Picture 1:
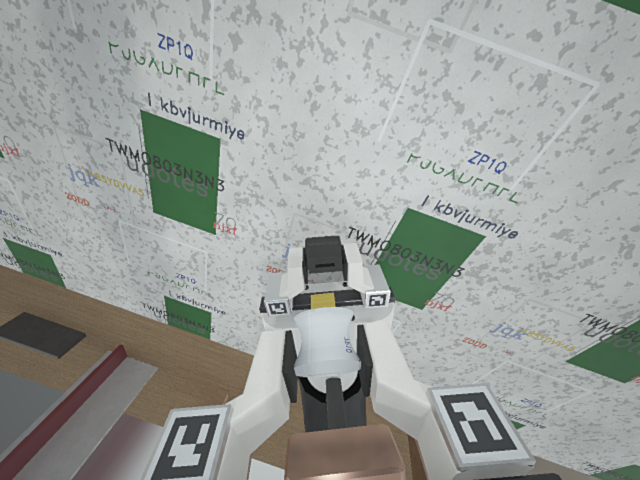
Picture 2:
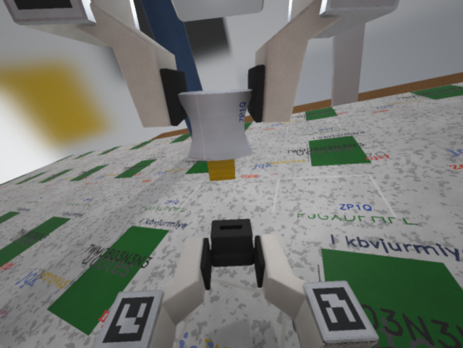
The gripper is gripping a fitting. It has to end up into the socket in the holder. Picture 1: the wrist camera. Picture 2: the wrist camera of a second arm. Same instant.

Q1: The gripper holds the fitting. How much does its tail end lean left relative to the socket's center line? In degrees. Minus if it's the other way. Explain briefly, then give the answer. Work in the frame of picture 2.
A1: Leading end at (222,178)
30 mm back along its center line: (216,111)
If it were straight, that would be at (217,111)
The difference has a component of 0.8 px left
At about 2.68 px/mm, that's 0.8 / 2.68 = 0.3 mm
Its tail end leans asin(0.3 / 30) = 1° that way, so its leading end points right
Answer: 1

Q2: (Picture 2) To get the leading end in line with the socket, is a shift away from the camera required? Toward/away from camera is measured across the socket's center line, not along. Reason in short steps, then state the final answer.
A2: Picture 2: leading end at (222,178), socket at (231,227)
Picture 1: leading end at (322,295), socket at (325,265)
Let g be the gap along the axis, d the offset away from picture 2's camera, and s the offset to the right in picture 2
s ≈ -2.9 mm
In picture 2 it looks 21.6 mm out along the axis: 0.67 g + 0.74 d + 0.02 s = 21.6
In picture 1 it looks 15.0 mm out along the axis: 0.62 g - 0.78 d = 15.0
Solving: g = 28.5 mm, d = 3.4 mm
Answer: no

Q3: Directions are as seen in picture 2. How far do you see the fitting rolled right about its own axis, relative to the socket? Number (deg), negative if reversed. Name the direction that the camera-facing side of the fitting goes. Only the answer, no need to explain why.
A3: 3

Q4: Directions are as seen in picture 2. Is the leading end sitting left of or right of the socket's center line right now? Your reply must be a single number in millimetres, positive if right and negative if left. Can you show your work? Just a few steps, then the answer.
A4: Leading end at (222,178), socket at (231,227)
Gap along the axis ≈ 28.4 mm
Pushed straight in, it lands at (225,222)
Its miss has a component of 5.4 px left
Scale that way ≈ 1.84 px/mm
Offset = 5.4 / 1.84 = 2.9 mm
Answer: -2.9

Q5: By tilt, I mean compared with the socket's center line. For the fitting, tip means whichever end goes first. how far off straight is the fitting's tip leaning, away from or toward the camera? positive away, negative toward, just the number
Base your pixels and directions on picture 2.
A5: +2°

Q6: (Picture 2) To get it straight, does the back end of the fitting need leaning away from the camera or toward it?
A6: Away from the camera
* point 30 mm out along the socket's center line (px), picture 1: (328,301)
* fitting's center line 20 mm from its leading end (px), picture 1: (324,329)
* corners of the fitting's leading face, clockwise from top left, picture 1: (311,295), (333,292), (333,295), (311,298)
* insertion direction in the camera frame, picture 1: [-0.05, -0.53, 0.85]
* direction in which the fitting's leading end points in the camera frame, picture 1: [-0.04, -0.56, 0.83]
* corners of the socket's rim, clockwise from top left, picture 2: (220,225), (242,224), (242,228), (219,229)
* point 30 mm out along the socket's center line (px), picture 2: (229,179)
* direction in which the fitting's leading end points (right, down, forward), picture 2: [0.04, 0.85, 0.53]
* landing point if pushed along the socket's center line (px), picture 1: (319,261)

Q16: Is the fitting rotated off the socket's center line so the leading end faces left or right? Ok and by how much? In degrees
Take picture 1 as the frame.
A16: right, 1 deg

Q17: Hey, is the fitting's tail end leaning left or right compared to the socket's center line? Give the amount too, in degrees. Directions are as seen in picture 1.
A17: left, 1 deg

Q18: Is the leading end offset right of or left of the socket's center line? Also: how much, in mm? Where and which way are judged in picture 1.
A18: left, 3.0 mm

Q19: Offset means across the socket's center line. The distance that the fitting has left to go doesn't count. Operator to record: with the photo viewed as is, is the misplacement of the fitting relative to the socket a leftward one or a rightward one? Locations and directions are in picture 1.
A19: Leftward
